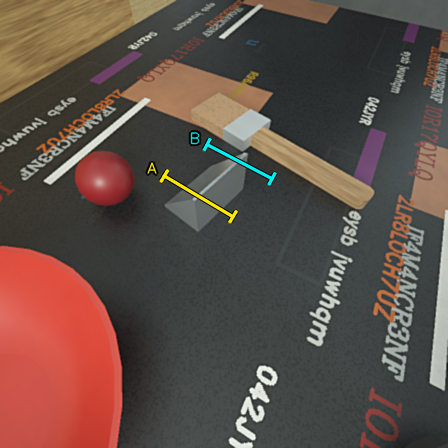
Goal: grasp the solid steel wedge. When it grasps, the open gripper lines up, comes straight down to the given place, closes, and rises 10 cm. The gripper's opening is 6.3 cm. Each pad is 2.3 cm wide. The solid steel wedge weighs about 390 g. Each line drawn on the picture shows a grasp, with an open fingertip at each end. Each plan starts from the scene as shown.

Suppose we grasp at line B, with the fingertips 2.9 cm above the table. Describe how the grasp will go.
It swings in the fingers, since they grip too far from its center of mass.

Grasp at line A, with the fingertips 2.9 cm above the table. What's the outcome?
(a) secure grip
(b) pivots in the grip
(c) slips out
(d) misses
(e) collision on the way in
b
